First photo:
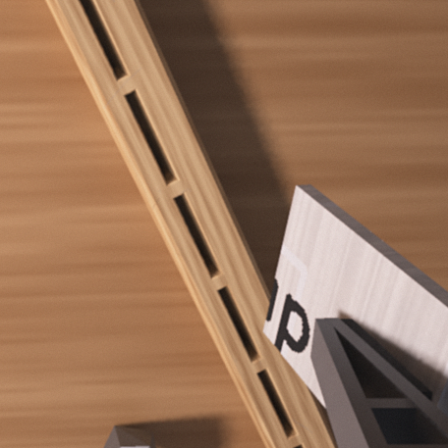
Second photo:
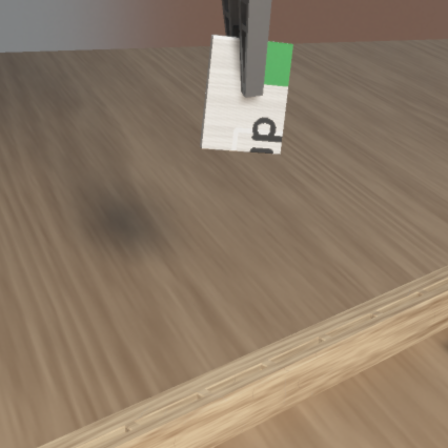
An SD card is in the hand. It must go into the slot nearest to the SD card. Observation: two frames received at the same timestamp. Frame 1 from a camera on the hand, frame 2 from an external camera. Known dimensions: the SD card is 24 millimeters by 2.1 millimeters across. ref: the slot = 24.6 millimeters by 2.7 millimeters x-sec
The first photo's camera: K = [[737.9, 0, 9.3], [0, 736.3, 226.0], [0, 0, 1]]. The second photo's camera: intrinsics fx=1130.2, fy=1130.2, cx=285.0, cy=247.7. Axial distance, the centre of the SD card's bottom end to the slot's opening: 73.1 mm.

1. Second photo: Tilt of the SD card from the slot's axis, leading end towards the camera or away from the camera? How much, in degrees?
towards, 9°
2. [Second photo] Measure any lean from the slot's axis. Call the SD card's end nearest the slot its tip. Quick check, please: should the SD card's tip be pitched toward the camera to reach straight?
No
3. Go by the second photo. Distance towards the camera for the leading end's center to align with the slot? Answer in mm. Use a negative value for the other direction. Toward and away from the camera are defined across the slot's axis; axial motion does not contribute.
0.2
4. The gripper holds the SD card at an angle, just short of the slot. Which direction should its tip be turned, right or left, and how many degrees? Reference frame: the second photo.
Right, 5 degrees
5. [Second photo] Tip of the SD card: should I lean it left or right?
Right.
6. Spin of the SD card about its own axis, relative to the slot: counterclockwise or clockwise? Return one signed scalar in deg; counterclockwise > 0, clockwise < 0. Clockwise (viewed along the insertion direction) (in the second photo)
-28
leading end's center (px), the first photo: (284, 261)
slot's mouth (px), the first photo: (152, 138)
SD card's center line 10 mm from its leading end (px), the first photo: (324, 300)
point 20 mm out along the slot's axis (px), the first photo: (176, 162)
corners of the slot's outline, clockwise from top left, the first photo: (125, 95), (135, 90), (177, 180), (167, 185)
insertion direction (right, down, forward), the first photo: [-0.07, -0.36, 0.93]
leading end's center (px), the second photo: (240, 151)
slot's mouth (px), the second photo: (237, 377)
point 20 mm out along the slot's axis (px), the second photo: (239, 318)
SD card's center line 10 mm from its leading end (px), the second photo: (244, 116)
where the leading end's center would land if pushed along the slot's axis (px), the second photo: (234, 376)
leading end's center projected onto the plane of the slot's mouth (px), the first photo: (154, 135)
